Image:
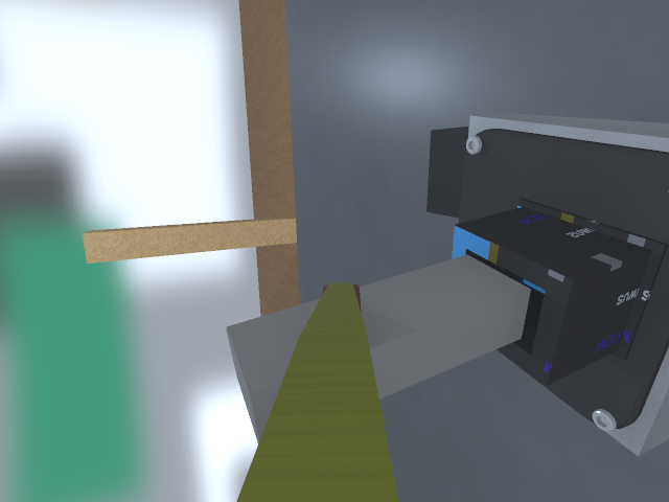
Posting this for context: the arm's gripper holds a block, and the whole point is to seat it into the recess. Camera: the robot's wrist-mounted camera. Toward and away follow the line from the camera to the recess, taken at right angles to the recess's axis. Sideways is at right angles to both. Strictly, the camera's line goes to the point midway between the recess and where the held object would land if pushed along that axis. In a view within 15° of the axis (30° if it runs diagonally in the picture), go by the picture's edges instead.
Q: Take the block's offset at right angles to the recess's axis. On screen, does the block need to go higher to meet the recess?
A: No
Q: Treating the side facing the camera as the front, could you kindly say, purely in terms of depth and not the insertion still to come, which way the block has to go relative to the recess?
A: Toward the back
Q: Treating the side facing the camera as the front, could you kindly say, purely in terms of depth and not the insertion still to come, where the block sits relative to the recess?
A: In front of it
